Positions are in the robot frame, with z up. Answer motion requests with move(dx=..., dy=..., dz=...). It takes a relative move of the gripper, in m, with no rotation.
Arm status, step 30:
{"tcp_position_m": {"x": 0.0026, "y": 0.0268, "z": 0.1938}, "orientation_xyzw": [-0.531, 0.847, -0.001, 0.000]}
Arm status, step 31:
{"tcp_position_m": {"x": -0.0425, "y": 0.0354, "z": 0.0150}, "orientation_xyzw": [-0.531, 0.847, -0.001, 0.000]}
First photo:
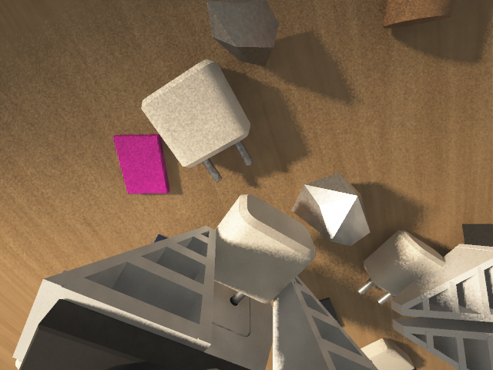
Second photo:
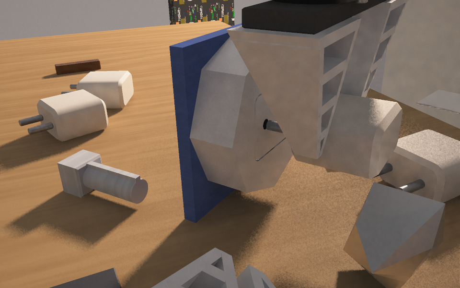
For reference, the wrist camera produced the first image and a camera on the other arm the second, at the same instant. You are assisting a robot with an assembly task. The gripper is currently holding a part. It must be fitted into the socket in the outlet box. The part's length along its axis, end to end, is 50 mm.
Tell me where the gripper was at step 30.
{"x": 0.0026, "y": 0.0268, "z": 0.1938}
